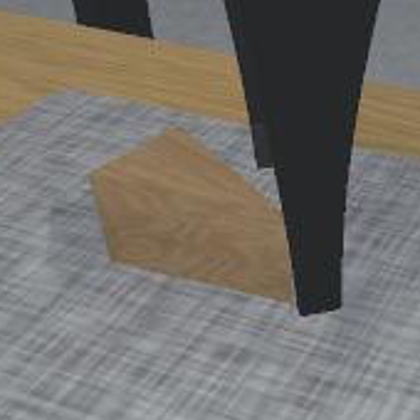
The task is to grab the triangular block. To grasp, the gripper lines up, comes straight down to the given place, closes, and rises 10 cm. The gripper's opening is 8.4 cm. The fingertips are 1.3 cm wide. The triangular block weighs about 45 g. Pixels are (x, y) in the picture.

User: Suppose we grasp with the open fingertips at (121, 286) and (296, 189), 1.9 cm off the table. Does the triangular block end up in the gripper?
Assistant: Yes.
